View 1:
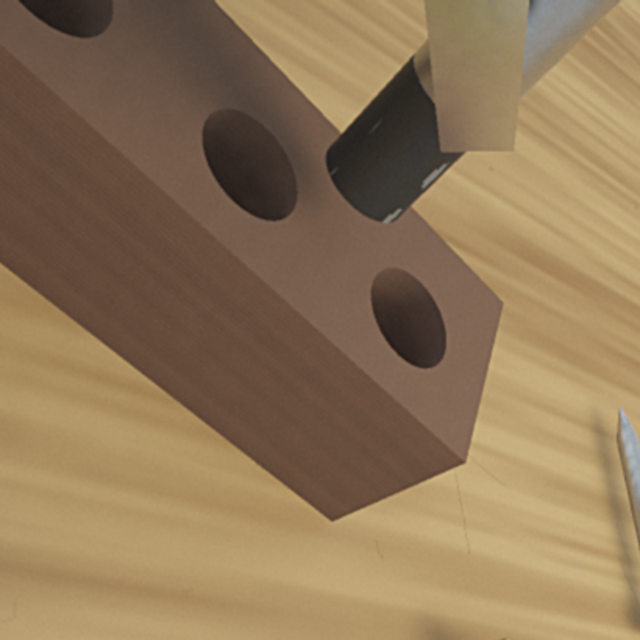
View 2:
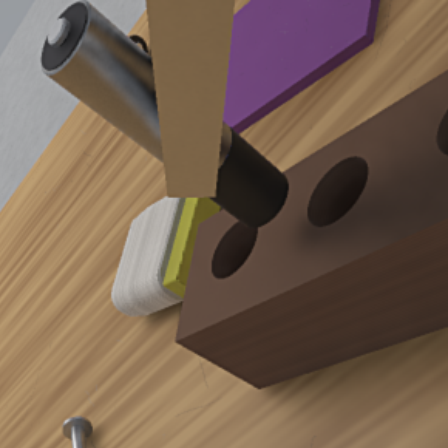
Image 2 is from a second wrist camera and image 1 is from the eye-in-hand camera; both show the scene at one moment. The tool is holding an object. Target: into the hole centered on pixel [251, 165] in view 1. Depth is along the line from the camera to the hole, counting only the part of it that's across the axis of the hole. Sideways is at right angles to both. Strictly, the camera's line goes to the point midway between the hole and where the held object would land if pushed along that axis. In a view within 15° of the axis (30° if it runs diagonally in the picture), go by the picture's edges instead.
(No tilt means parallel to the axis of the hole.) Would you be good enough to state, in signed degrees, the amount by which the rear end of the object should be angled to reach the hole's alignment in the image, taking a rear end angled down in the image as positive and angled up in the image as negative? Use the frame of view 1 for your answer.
+9°
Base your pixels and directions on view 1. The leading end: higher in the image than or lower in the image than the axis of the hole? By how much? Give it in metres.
0.0084 m lower
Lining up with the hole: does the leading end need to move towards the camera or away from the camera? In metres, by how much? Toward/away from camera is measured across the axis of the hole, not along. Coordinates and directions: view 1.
0.0048 m towards
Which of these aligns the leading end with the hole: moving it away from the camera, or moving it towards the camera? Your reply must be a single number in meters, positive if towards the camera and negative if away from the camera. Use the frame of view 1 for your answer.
0.0048
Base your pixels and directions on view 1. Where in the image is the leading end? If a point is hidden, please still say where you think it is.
[362, 185]
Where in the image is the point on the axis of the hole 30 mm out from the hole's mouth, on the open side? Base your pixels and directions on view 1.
[454, 9]
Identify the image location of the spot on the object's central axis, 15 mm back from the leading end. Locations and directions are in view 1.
[451, 92]
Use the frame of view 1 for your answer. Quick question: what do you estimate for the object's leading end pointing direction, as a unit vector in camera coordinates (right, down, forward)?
[-0.66, 0.43, 0.61]
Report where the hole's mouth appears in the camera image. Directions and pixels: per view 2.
[336, 191]
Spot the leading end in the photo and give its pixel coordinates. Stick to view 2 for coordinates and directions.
[265, 200]
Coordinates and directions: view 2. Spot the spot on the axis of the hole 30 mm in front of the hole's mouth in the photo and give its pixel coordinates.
[204, 80]
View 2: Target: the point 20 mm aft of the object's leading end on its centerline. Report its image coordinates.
[186, 136]
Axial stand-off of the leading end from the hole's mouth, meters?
0.0073 m
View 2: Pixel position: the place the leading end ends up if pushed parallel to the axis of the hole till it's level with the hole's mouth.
[294, 222]
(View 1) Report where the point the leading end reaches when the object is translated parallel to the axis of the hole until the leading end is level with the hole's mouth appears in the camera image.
[318, 215]
